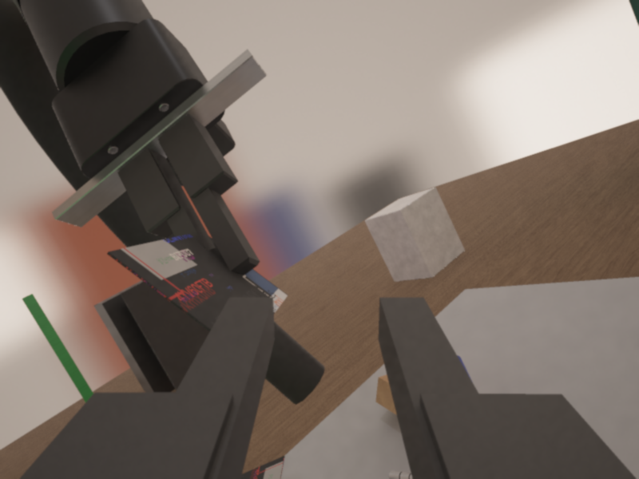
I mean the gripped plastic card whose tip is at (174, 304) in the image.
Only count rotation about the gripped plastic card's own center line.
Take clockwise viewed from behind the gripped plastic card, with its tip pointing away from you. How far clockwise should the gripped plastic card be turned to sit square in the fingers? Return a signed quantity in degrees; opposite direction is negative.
-17
